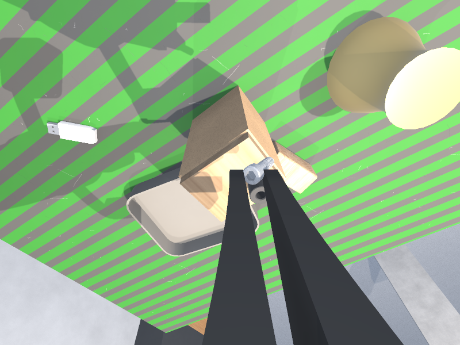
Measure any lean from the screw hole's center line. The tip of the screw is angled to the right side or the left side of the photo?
It is angled to the right side.

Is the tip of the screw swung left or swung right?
It's swung right.

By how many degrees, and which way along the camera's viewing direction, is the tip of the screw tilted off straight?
22° away from the camera

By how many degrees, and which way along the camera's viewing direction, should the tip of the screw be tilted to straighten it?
22° toward the camera

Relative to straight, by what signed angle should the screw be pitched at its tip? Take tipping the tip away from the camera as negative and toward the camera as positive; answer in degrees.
+22°

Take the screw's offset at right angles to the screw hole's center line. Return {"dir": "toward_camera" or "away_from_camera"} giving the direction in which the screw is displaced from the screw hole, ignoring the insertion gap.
{"dir": "toward_camera"}

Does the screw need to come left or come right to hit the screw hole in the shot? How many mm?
Left, 10 mm

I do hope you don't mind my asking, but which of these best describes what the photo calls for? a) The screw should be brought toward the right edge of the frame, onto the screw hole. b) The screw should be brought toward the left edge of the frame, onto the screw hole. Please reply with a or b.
b

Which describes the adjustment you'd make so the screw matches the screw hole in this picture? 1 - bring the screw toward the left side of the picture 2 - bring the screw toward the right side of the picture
1
